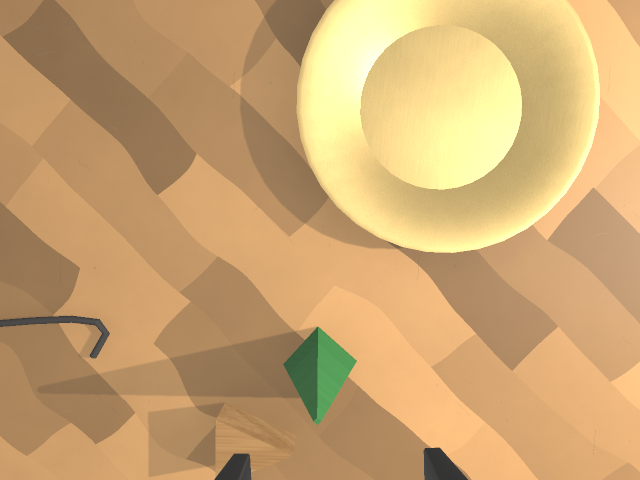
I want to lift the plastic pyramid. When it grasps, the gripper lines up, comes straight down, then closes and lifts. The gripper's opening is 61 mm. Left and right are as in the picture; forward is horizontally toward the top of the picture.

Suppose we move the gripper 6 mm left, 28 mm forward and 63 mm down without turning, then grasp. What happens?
The fingers miss it, and close on air.
